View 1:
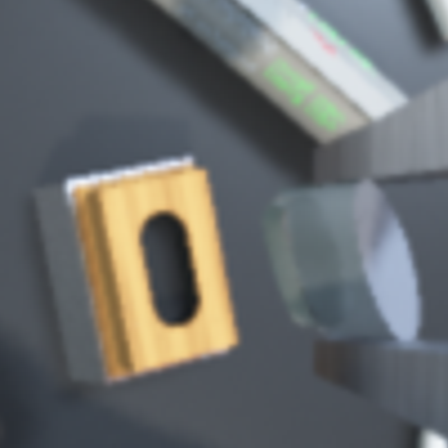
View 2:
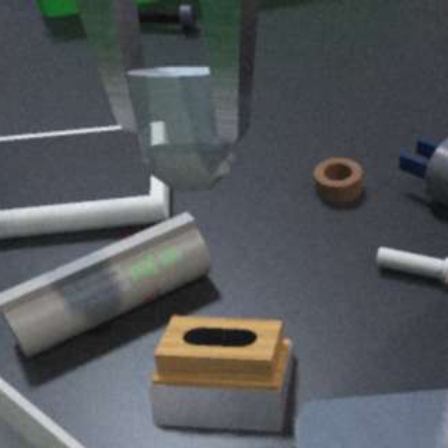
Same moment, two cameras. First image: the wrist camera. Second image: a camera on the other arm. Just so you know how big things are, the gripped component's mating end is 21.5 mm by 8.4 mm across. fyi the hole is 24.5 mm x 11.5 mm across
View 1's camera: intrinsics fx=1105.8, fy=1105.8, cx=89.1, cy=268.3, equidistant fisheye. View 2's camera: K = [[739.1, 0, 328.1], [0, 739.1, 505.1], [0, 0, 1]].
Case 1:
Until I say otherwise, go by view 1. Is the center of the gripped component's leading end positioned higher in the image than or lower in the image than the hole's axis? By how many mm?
1.3 mm higher

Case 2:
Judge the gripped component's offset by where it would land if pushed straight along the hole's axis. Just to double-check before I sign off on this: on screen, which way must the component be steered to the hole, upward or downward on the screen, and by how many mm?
Downward, 1.3 mm

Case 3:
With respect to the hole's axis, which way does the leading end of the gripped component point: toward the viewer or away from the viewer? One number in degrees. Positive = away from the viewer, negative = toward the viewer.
0

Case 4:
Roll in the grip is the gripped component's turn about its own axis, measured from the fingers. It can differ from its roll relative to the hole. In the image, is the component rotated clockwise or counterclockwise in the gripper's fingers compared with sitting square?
counterclockwise

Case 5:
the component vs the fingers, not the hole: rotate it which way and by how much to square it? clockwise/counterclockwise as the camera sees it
clockwise, 21°

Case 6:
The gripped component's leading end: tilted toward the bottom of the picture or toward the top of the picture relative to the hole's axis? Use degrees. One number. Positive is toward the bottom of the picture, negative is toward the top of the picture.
0

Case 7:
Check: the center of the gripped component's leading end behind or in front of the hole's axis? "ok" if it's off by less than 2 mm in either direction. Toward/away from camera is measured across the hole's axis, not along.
In front

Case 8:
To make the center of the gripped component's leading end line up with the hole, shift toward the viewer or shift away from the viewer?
Away

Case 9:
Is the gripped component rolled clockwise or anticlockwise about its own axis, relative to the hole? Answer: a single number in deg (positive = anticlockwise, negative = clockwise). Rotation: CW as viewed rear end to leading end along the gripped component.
9

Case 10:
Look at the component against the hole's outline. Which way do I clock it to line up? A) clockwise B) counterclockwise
A
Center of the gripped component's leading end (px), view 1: [282, 262]
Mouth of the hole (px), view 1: [170, 269]
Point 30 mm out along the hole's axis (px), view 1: [243, 269]
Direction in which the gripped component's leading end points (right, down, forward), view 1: [-0.37, 0.00, 0.93]
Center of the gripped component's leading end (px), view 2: [192, 188]
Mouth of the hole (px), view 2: [219, 337]
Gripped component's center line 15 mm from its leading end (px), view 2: [184, 129]
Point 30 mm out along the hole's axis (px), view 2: [208, 248]
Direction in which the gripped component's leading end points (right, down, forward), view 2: [0.01, 0.72, 0.69]
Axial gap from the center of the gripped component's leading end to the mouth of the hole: 48.3 mm
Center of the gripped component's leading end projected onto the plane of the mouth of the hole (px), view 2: [212, 341]
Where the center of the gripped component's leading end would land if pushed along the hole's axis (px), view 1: [157, 262]

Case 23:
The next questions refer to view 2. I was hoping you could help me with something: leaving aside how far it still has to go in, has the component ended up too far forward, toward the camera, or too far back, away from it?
forward
